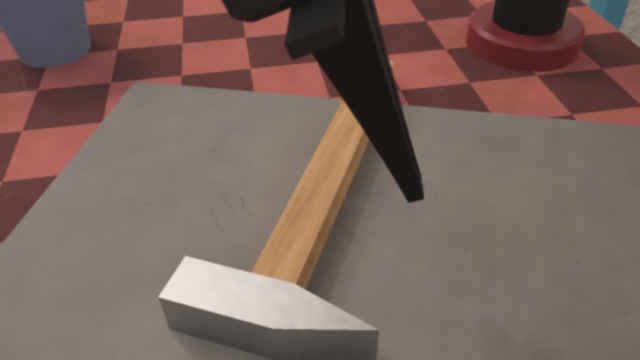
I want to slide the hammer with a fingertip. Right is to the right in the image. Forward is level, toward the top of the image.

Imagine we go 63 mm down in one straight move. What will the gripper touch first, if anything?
The table
